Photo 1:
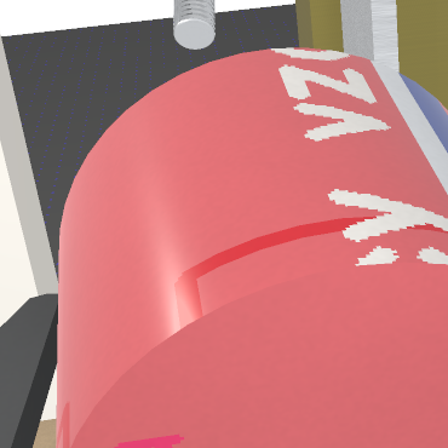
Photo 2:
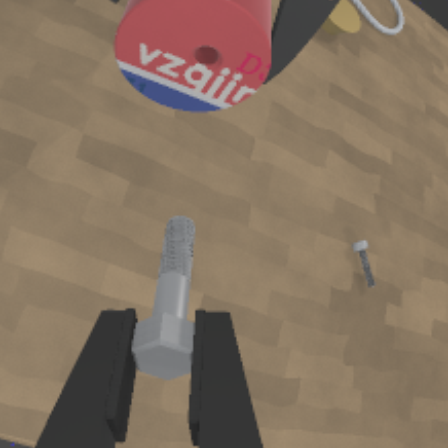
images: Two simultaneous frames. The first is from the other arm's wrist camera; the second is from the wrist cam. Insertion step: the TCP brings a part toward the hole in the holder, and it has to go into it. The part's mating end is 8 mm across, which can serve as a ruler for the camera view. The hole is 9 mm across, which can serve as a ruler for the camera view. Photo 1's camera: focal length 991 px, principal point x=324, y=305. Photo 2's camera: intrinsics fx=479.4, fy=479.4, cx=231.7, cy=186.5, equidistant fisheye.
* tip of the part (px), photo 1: x=194, y=35
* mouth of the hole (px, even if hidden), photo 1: x=244, y=238
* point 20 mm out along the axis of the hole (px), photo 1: x=226, y=164
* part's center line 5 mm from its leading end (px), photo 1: x=194, y=16
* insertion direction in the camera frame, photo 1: [0.20, 0.60, -0.77]
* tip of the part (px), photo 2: x=180, y=226
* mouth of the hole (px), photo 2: x=205, y=58
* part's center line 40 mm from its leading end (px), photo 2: x=166, y=343
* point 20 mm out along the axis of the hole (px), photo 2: x=200, y=96
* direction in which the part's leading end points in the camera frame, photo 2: [-0.01, -0.55, 0.84]
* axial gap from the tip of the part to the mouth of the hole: 70 mm
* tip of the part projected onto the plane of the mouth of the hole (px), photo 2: x=205, y=58
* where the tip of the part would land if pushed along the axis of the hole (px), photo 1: x=245, y=238
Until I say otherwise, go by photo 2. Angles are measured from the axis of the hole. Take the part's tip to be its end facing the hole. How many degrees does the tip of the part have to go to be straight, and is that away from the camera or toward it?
22°, toward the camera
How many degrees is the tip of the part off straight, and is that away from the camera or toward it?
22°, away from the camera
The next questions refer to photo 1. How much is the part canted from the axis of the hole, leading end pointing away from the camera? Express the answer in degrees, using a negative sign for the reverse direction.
20
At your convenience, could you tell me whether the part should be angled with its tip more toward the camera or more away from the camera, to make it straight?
Toward
